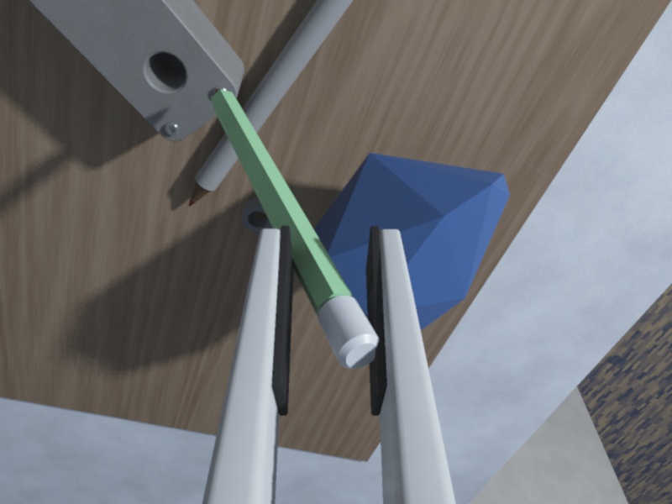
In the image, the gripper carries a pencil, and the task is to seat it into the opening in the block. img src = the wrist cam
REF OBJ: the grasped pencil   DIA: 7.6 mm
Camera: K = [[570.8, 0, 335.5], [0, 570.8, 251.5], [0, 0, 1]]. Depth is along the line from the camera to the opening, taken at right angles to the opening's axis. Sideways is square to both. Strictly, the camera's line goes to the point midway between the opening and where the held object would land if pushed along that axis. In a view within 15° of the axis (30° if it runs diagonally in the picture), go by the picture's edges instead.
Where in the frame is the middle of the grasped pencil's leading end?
(216, 89)

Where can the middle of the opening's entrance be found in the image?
(165, 72)

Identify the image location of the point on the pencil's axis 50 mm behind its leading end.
(256, 162)

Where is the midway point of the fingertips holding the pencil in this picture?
(329, 247)

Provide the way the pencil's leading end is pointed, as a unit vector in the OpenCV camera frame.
[-0.35, -0.58, 0.74]

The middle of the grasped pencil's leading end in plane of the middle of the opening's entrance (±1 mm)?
no

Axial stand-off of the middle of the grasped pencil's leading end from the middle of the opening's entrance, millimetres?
10 mm

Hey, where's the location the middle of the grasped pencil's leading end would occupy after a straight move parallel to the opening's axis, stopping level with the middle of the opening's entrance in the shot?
(221, 77)

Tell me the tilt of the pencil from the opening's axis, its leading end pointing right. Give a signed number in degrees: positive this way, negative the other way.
-17
